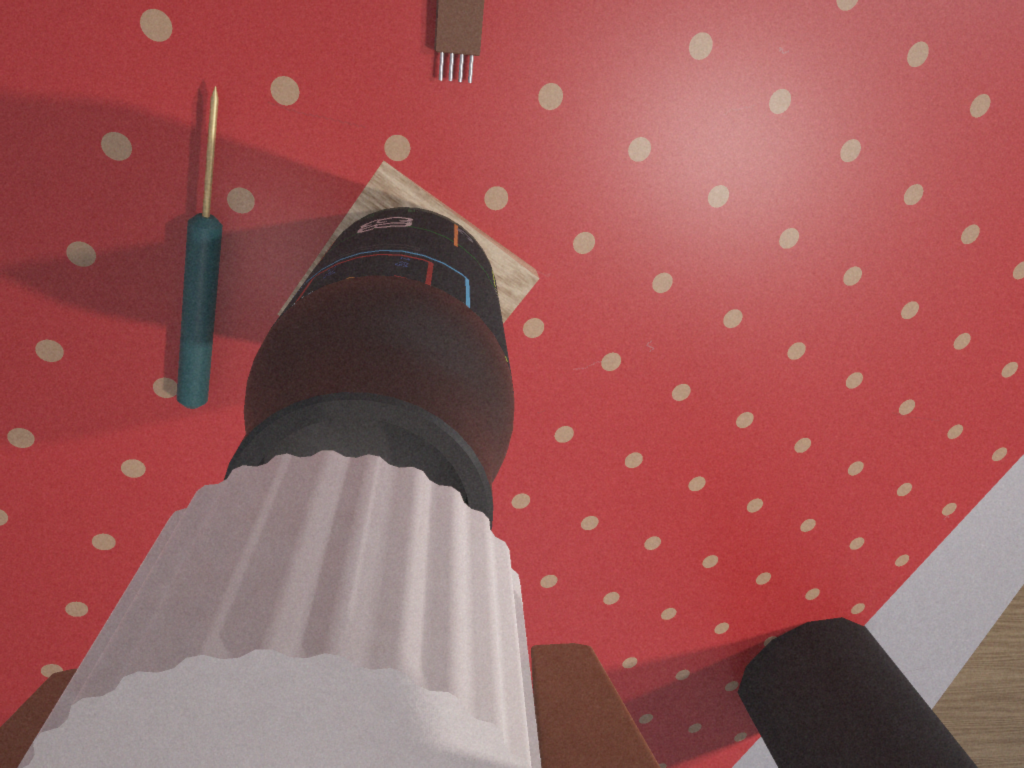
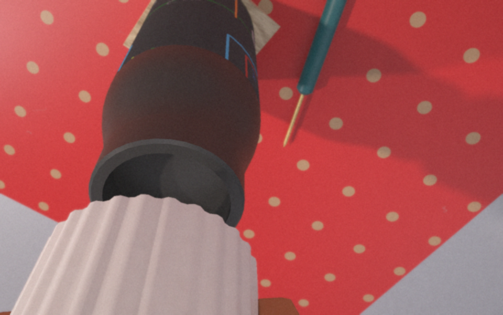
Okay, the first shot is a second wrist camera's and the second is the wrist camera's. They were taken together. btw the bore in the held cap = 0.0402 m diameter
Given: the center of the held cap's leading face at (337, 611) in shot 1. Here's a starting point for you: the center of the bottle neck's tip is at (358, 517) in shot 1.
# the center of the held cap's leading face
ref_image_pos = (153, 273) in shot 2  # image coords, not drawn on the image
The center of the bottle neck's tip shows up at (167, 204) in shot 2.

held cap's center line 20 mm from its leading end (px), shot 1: (306, 756)
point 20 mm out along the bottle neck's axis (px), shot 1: (337, 609)
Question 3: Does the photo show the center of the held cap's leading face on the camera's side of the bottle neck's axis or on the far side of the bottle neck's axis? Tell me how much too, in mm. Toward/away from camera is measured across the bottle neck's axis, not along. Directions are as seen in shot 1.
camera's side, 0.3 mm
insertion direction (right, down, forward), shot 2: [-0.01, -0.60, 0.80]
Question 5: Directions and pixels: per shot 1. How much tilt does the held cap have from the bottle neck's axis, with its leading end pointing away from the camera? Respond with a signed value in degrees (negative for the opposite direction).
-1.4
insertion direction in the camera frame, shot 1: [-0.06, -0.39, 0.92]
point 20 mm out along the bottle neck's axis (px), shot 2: (154, 269)
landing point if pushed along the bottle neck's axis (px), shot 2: (167, 205)
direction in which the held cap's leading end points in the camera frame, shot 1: [-0.07, -0.41, 0.91]
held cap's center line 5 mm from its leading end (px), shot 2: (149, 293)
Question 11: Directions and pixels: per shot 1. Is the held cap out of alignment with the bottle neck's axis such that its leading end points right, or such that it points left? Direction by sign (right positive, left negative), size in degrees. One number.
-0.5
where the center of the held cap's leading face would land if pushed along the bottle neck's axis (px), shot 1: (359, 516)
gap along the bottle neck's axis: 20.8 mm
